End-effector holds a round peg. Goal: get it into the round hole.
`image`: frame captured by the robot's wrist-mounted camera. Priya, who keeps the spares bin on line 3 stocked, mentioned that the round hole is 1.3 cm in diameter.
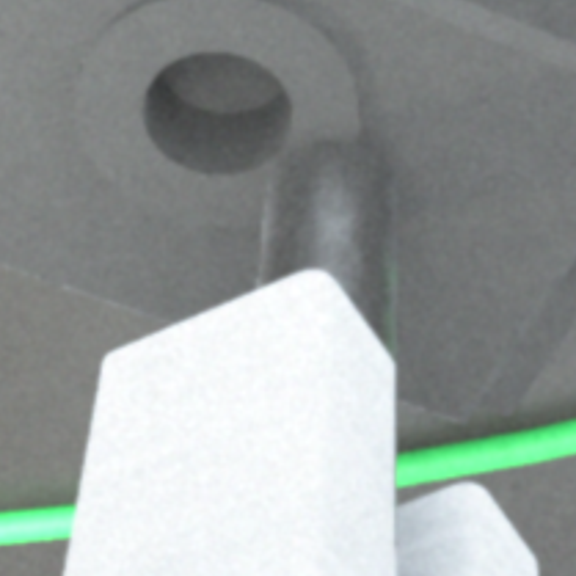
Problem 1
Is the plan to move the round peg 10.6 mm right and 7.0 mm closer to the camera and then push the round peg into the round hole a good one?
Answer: No. That move goes the wrong way. Tilt the round peg's tail end 3 deg closer to the camera, pivoting on its tip. Shift the round peg 10.6 mm left and 7.0 mm closer to the camera. Then push it straight in.
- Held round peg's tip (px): (332, 192)
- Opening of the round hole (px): (217, 115)
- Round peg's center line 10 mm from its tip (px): (328, 268)
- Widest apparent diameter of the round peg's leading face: 132 px
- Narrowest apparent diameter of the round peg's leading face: 100 px
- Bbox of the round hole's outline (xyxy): [142, 51, 292, 175]
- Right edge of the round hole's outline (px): (292, 121)
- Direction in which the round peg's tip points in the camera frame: [0.02, -0.61, 0.79]
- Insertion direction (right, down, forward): [0.01, -0.57, 0.82]
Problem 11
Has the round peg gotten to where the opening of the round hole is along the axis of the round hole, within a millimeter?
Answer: Yes
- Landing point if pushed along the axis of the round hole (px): (332, 189)
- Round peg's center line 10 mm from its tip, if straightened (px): (330, 264)
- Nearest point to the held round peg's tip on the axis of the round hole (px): (217, 118)
